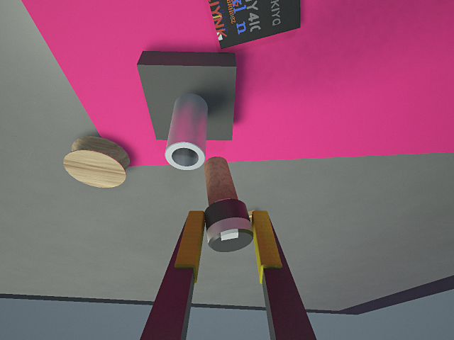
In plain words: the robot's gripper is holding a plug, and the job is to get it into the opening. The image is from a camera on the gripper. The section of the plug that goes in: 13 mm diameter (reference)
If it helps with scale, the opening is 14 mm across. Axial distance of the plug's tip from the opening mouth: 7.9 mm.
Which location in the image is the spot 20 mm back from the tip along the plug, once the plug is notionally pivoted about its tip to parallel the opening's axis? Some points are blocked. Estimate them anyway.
x=215, y=198

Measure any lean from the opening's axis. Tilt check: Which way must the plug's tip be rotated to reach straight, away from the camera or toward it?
The tip must be rotated 2° toward the camera.

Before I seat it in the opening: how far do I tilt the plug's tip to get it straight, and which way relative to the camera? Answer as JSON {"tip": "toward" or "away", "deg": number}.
{"tip": "toward", "deg": 2}

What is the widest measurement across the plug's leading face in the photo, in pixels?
24

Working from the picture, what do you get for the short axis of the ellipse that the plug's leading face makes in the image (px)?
16

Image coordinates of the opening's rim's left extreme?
x=171, y=156

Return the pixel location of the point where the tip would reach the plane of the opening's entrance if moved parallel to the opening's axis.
x=215, y=153

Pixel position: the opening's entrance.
x=185, y=157

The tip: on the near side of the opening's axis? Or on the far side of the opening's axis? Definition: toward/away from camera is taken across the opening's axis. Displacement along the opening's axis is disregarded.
near side

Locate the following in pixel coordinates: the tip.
x=215, y=164

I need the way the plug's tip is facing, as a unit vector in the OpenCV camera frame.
[-0.18, -0.75, 0.63]

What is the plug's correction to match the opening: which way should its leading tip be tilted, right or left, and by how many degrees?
Right, 9 degrees

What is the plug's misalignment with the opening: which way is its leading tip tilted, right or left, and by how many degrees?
Left, 9 degrees

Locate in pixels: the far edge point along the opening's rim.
x=185, y=166
